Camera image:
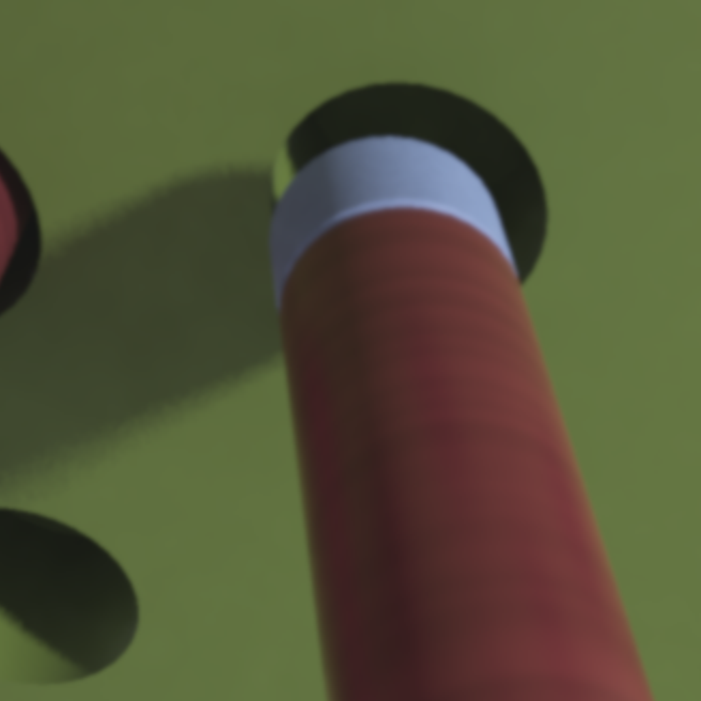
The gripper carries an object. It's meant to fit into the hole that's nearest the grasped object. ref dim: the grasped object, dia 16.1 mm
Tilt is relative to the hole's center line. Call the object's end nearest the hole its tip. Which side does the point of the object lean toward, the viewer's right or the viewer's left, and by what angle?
The viewer's left, 11°

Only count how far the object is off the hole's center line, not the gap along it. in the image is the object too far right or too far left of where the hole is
too far left

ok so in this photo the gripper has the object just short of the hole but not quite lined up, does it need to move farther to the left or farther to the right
farther to the right

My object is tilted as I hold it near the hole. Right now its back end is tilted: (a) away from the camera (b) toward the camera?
b

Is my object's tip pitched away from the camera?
Yes.

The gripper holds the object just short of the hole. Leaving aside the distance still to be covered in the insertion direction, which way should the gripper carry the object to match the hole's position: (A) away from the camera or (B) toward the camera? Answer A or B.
A

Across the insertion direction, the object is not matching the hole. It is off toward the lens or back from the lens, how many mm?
Toward the lens, 1 mm.
